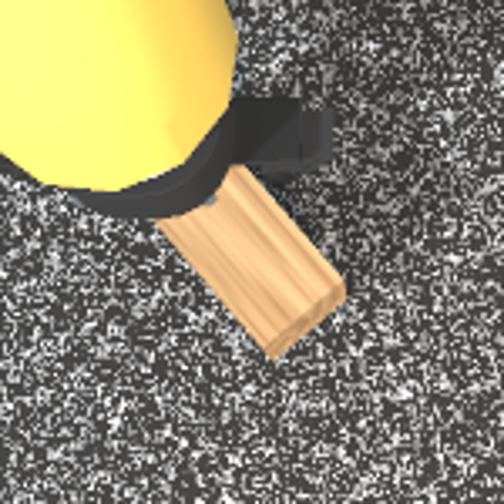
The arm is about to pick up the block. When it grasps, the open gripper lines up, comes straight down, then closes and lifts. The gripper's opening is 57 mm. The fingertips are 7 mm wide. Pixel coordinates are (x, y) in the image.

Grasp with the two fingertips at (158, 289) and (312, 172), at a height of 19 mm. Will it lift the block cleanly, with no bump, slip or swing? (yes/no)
yes
